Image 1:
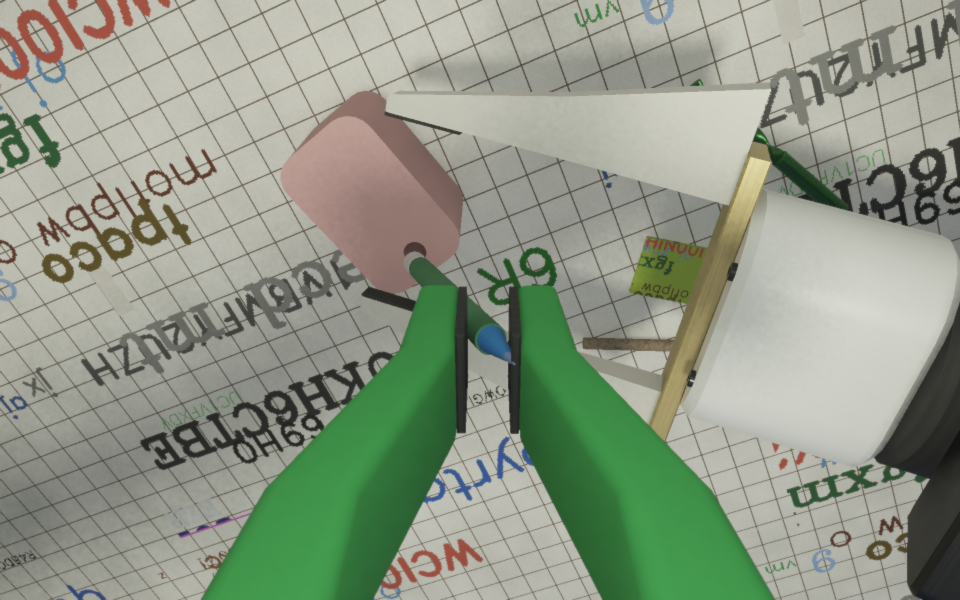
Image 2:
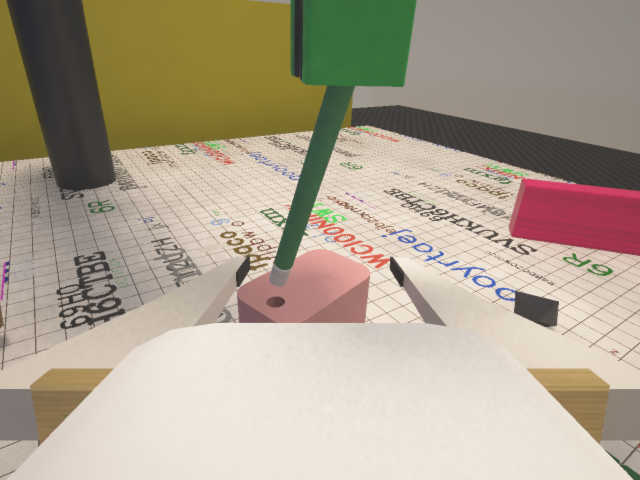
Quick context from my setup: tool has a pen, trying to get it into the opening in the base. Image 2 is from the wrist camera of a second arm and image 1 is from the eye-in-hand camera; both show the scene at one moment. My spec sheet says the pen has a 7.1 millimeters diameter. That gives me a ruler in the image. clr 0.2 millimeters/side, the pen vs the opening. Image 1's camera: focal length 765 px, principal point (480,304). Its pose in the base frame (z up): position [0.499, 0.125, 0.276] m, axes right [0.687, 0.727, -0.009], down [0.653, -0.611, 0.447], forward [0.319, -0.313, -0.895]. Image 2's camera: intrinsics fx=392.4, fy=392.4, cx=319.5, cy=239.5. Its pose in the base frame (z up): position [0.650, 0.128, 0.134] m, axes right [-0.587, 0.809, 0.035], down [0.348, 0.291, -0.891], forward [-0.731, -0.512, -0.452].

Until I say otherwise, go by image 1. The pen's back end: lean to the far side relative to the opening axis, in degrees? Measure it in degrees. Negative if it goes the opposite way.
-15.5
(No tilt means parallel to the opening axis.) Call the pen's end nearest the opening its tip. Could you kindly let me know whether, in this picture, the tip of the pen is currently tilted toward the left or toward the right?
The tip is tilted toward the left.
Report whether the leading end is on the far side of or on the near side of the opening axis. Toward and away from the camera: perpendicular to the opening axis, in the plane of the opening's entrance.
Near side
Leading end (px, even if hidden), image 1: (413,262)
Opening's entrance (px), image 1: (415,252)
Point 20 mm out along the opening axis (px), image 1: (409,277)
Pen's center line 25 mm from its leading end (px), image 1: (430,278)
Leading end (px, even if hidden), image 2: (277,281)
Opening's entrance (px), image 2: (275,301)
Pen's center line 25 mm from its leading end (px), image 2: (292,234)
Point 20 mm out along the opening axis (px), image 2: (274,258)
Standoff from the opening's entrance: 10.0 mm
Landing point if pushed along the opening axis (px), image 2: (277,302)
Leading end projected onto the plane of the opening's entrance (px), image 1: (416,250)
